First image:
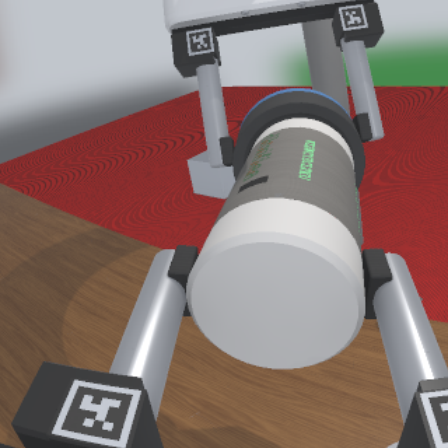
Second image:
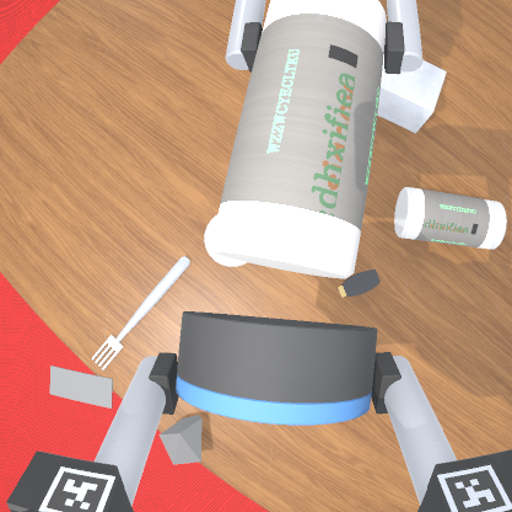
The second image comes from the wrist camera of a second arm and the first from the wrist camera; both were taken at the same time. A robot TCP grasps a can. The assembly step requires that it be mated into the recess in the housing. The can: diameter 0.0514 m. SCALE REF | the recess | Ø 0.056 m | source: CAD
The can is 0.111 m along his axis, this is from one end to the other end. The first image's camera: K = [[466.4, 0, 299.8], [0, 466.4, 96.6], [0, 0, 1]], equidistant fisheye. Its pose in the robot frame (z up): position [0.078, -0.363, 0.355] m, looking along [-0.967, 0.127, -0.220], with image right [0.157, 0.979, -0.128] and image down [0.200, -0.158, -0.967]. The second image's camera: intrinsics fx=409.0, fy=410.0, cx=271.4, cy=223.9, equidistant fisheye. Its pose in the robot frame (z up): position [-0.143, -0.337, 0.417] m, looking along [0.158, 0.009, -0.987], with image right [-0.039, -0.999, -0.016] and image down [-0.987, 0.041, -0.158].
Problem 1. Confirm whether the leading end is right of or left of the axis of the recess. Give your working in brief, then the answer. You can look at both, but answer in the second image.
Leading end at (281,266), recess at (280,321)
Gap along the axis ≈ 19.7 mm
Pushed straight in, it lands at (276,321)
Its miss has a component of 3.8 px left
Scale that way ≈ 2.77 px/mm
Offset = 3.8 / 2.77 = 1.4 mm
Final answer: Left
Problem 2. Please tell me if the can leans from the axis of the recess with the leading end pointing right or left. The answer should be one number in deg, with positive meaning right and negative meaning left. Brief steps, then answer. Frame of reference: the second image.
Leading end at (281,266)
50 mm back along its center line: (306,135)
If it were straight, that would be at (292,135)
The difference has a component of 13.7 px right
At about 2.62 px/mm, that's 13.7 / 2.62 = 5.2 mm
Its tail end leans asin(5.2 / 50) = 6° that way, so its leading end points left
Final answer: -6
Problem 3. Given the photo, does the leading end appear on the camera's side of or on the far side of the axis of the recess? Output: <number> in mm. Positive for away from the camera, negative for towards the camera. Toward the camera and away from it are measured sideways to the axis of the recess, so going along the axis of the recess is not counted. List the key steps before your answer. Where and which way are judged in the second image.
The second image: leading end at (281,266), recess at (280,321)
The first image: leading end at (301,167), recess at (299,166)
Let g be the gap along the axis, d the offset away from the second image's camera, and s the offset to the right in the second image
s ≈ -1.4 mm
In the second image it looks 19.4 mm out along the axis: 1.0 g + 0.03 d = 19.4
In the first image it looks 0.5 mm out along the axis: 0.4 g + 0.91 d + 0.04 s = 0.5
Solving: g = 19.6 mm, d = -8.0 mm
Final answer: -8.0
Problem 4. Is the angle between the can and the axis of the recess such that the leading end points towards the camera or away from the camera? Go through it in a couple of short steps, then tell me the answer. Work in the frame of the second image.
If it were straight, the can would be seen about 96° from end-on
It's seen about 93° from end-on
Its tail end leans 96 - 93 = 3° towards the camera, so its leading end points away from the camera
Final answer: Away
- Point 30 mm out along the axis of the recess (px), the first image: (301,191)
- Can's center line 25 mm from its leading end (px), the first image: (297,188)
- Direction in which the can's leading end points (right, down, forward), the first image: [0.07, -0.23, 0.97]
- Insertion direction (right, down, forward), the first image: [-0.04, -0.26, 0.96]
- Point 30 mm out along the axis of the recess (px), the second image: (287,241)
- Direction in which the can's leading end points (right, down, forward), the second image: [-0.19, 0.97, -0.15]
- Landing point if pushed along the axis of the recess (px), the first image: (300,152)
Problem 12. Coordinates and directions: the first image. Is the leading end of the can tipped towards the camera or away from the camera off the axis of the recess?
Away
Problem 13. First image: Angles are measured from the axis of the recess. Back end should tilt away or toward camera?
away
